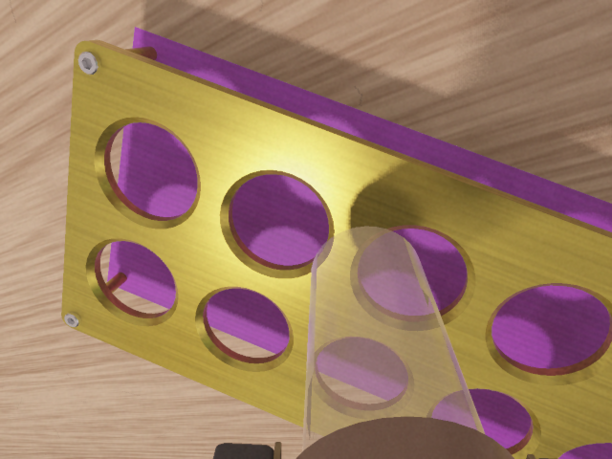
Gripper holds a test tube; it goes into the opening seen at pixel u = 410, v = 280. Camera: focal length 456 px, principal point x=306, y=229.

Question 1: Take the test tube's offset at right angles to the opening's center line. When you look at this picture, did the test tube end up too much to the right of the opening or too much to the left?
left

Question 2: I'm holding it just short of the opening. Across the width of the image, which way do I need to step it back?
To the right.

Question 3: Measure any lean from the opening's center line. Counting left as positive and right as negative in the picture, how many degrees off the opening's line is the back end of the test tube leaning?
-11°

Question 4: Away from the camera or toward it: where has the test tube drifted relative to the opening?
Toward it

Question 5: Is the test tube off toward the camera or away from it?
toward

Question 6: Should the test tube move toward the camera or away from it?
away
